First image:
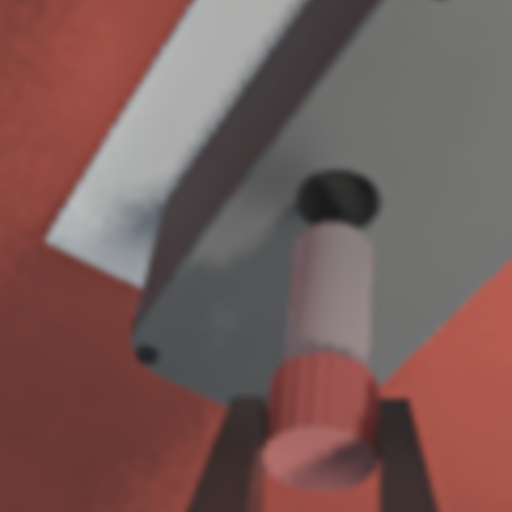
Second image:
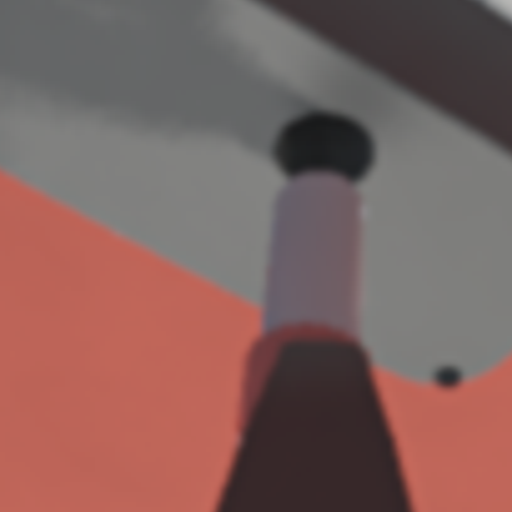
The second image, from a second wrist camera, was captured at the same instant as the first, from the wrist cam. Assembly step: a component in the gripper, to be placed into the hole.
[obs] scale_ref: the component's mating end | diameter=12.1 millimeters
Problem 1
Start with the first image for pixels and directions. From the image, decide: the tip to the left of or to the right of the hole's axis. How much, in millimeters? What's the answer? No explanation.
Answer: 0 mm
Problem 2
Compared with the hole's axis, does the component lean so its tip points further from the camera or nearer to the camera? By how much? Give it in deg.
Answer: 1 degree nearer
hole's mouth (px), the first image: [337, 203]
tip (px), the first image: [333, 247]
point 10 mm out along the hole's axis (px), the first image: [334, 243]
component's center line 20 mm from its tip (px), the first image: [327, 341]
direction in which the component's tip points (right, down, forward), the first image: [0.02, -0.57, 0.82]
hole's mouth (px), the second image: [324, 153]
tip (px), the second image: [320, 203]
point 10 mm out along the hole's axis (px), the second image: [321, 200]
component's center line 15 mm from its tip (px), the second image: [314, 283]
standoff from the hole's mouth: 11 mm
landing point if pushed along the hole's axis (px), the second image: [322, 152]
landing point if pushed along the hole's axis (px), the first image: [337, 204]
